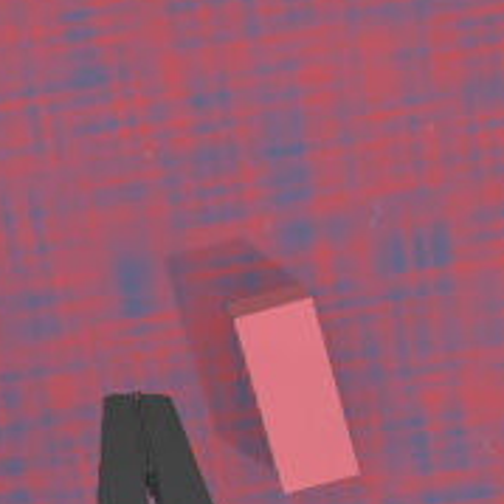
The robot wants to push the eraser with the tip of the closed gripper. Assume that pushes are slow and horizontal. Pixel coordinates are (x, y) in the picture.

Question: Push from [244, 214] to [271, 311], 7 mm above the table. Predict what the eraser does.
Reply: It slides along with almost no turn.
